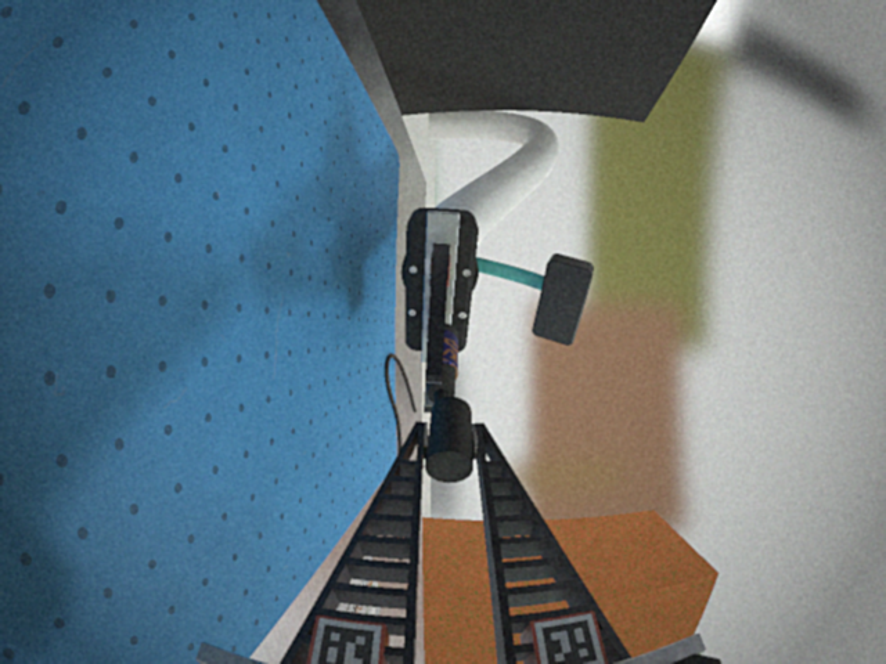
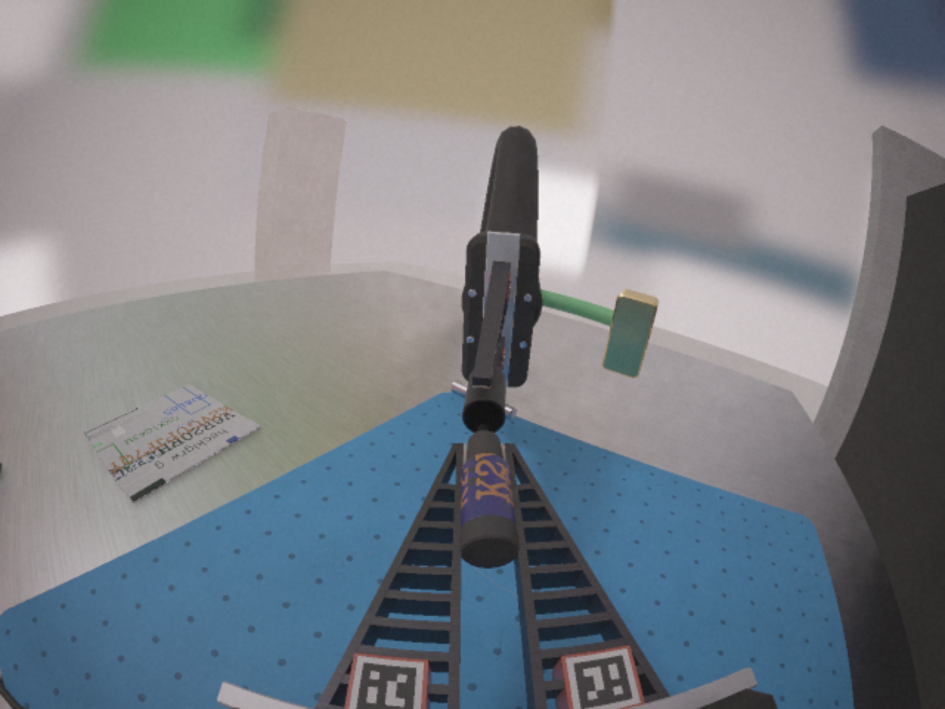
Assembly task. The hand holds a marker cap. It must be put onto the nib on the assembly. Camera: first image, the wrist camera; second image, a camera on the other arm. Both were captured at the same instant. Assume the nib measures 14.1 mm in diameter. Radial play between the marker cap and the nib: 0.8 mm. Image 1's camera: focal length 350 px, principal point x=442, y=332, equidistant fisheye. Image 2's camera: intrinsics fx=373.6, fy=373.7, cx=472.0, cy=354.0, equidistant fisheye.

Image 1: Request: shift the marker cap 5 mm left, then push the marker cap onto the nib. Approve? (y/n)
No. Tilt the marker cap's tail end 5° away from the camera, pivoting on its leading end. Then make that move, and guide it straight on.
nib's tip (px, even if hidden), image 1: x=440, y=410
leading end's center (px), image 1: x=451, y=412
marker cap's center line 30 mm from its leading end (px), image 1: x=449, y=463
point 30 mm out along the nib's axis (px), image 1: x=439, y=465
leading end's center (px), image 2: x=483, y=417
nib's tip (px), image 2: x=483, y=428
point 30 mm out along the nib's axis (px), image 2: x=481, y=391
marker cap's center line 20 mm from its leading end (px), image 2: x=486, y=393
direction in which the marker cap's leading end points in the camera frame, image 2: [-0.08, 0.39, -0.92]
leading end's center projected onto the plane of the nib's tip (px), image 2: x=483, y=418
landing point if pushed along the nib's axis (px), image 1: x=451, y=410
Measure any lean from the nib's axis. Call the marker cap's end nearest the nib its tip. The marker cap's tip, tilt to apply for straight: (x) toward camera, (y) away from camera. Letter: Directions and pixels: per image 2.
y
